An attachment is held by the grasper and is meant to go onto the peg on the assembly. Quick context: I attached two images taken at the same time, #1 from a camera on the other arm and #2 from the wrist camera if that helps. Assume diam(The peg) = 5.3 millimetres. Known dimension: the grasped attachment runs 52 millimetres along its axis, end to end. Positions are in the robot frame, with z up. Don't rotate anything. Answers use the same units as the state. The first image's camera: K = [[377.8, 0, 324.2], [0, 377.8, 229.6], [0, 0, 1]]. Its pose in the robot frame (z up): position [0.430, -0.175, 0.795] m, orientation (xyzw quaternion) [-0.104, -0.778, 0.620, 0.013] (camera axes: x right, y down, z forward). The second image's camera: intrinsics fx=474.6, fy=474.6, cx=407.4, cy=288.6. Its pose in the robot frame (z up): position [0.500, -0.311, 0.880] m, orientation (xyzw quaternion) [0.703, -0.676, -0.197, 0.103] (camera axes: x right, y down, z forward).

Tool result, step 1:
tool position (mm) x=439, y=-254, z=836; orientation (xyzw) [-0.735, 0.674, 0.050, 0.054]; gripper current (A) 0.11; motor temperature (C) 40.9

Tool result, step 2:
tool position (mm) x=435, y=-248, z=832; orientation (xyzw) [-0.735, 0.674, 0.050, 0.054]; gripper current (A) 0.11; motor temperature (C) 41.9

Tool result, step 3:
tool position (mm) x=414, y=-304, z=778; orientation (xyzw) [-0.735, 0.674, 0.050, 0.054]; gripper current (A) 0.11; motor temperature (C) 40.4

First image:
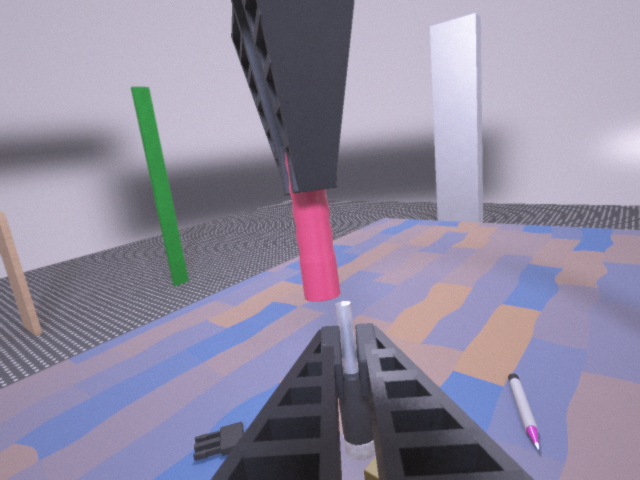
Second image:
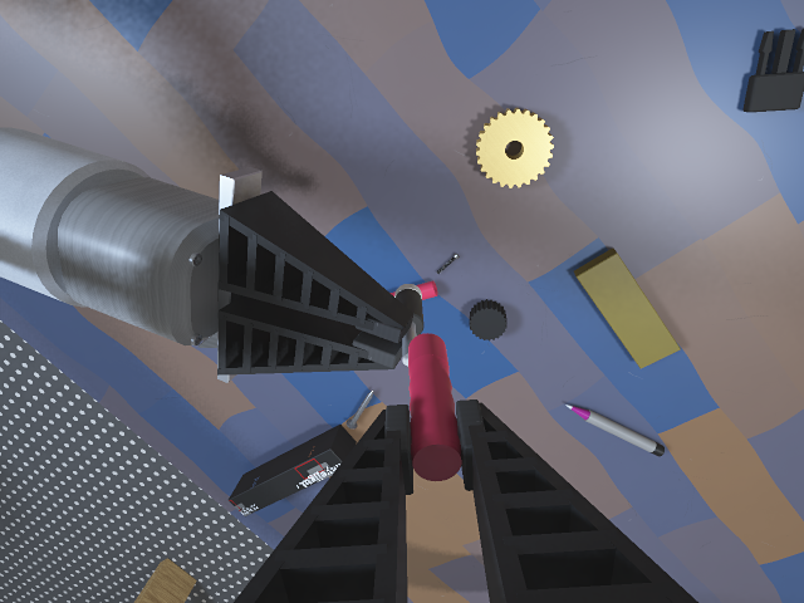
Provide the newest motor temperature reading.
40.4 C
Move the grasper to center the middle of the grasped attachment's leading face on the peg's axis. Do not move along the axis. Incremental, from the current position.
x=-6, y=6, z=1
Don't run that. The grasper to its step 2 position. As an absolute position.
x=435, y=-248, z=832
